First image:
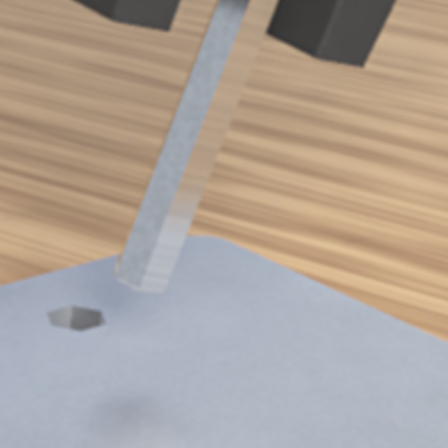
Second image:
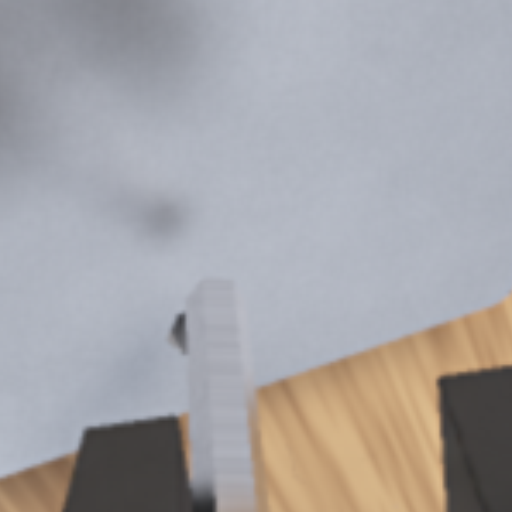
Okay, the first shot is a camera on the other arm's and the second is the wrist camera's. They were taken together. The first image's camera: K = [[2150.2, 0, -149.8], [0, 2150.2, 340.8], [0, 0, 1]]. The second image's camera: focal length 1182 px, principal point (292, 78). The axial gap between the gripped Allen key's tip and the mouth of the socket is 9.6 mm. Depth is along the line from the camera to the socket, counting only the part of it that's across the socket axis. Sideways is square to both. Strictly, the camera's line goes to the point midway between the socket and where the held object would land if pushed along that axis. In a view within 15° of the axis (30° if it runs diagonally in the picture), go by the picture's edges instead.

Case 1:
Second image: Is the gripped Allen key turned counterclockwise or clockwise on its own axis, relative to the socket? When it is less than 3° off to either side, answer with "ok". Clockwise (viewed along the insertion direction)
clockwise
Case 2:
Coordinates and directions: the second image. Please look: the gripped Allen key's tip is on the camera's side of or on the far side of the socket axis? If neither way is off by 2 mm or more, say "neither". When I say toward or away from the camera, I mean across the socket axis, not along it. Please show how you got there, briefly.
The second image: tip at (215, 298), socket at (195, 330)
The first image: tip at (137, 283), socket at (76, 318)
Let g be the gap along the axis, d the offset away from the second image's camera, and s the offset to the right in the second image
s ≈ 4.3 mm
In the second image it looks -2.1 mm out along the axis: 0.68 g + 0.74 d - 0.01 s = -2.1
In the first image it looks 7.5 mm across the axis (right is positive): -0.84 d - 0.54 s = 7.5
Solving: g = 9.7 mm, d = -11.7 mm
So: camera's side
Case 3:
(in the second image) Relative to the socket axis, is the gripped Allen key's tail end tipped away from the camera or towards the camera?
towards
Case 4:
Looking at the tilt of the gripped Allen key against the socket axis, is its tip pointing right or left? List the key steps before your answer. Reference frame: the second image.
Tip at (215, 298)
30 mm back along its center line: (227, 461)
If it were straight, that would be at (313, 462)
The difference has a component of 74.2 px left
At about 9.8 px/mm, that's 74.2 / 9.8 = 7.6 mm
Its tail end leans asin(7.6 / 30) = 15° that way, so its tip points right
So: right
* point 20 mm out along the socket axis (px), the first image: (83, 176)
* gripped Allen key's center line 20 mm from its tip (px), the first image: (194, 136)
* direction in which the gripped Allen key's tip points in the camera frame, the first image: [-0.30, 0.89, 0.33]
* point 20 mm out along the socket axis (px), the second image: (249, 426)
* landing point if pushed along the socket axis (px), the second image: (190, 257)
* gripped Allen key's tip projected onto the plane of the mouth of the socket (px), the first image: (133, 352)
